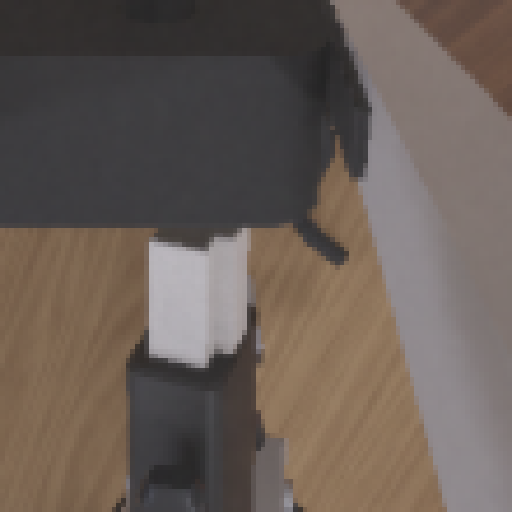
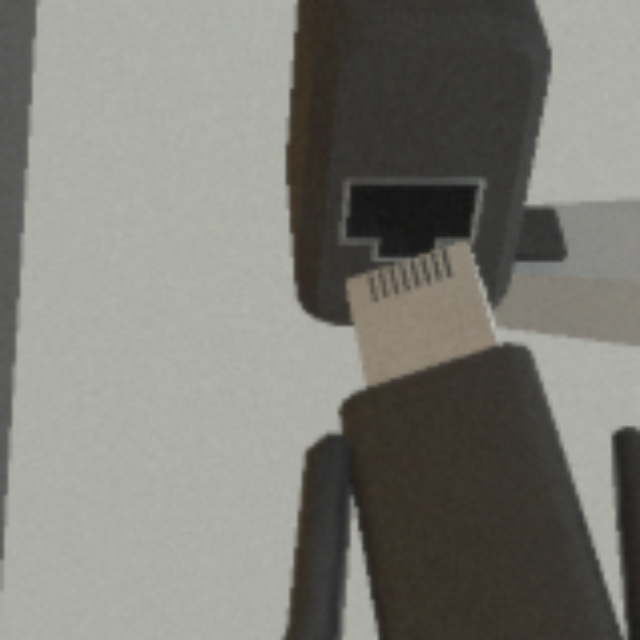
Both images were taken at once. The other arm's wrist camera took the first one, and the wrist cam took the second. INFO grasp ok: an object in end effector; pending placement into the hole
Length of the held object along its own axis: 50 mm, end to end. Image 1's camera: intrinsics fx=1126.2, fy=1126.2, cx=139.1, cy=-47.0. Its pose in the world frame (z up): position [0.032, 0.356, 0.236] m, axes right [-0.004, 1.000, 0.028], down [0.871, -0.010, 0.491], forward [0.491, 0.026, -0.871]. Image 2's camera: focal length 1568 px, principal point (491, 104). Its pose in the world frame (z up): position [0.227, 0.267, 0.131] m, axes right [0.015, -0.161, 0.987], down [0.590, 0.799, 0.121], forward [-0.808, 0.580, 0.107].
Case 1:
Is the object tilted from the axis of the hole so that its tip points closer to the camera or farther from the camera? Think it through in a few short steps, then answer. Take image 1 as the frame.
Tip at (194, 219)
30 mm back along its center line: (194, 438)
If it were straight, that would be at (190, 428)
The difference has a component of 10.7 px closer to the camera
At about 6.3 px/mm, that's 10.7 / 6.3 = 1.7 mm
Its back end leans asin(1.7 / 30) = 3° that way, so its tip points farther from the camera
=> Farther
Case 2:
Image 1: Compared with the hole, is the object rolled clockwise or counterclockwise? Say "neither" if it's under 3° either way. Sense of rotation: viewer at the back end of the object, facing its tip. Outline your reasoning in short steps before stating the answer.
Across its tip, its midline runs from (157, 211) to (232, 226)
Matched to the hole, that would run from (155, 219) to (234, 218)
So it's rolled about 21° counterclockwise
=> Counterclockwise
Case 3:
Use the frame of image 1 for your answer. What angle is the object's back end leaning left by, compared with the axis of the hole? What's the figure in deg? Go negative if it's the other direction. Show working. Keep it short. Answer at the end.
Tip at (194, 219)
30 mm back along its center line: (194, 438)
If it were straight, that would be at (190, 428)
The difference has a component of 3.7 px right
At about 8.3 px/mm, that's 3.7 / 8.3 = 0.4 mm
Its back end leans asin(0.4 / 30) = 1° that way, so its tip points left
=> -1
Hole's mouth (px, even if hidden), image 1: (157, 178)
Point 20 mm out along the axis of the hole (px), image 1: (156, 326)
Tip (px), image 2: (415, 282)
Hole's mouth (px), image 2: (411, 211)
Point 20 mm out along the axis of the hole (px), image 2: (439, 369)
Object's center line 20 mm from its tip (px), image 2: (457, 452)
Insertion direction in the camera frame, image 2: [-0.15, -0.60, 0.78]
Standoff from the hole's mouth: 5.2 mm
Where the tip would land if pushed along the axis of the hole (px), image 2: (408, 244)
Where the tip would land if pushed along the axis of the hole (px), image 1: (195, 179)
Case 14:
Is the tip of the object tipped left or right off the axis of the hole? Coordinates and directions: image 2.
Left
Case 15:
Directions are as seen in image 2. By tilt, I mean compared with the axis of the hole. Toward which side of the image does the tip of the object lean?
Left
